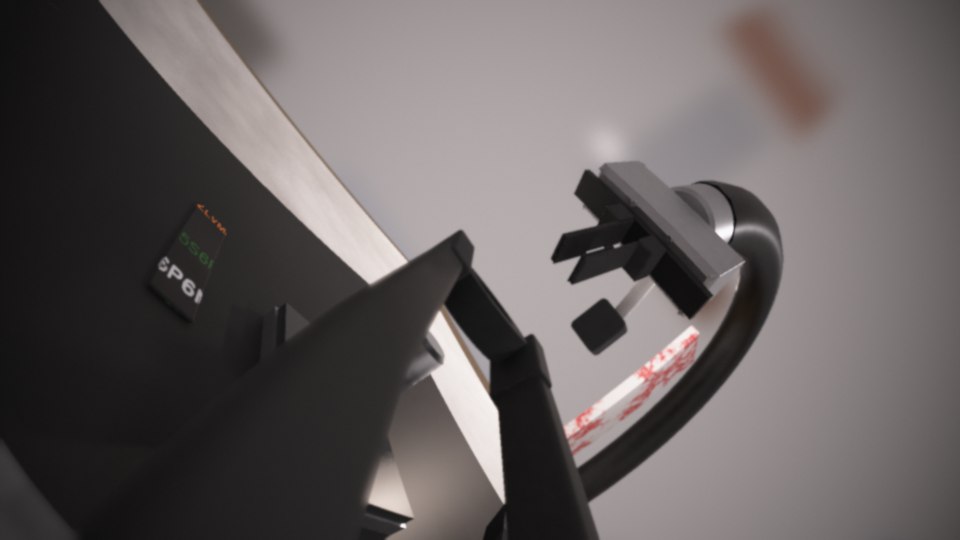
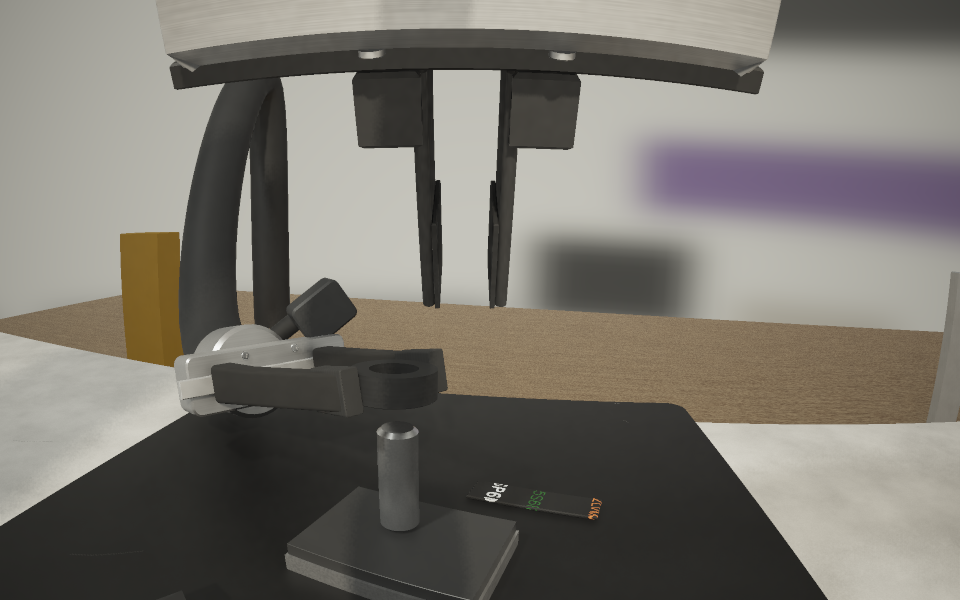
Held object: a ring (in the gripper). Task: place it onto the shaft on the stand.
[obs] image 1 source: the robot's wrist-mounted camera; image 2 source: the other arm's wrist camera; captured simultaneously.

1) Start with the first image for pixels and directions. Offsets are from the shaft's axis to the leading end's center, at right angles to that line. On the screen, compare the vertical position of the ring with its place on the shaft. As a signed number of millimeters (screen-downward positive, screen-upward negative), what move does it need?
-1.0 mm
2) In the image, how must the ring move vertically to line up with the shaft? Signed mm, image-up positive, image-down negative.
+1.0 mm
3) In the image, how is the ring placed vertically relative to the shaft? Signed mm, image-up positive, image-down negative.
-1.0 mm
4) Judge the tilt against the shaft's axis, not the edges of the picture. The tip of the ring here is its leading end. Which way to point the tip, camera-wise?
Toward the camera.
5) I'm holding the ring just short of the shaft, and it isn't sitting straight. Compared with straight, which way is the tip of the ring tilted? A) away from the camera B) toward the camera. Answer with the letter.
A
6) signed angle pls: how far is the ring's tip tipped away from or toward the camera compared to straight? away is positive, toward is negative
+3.2°
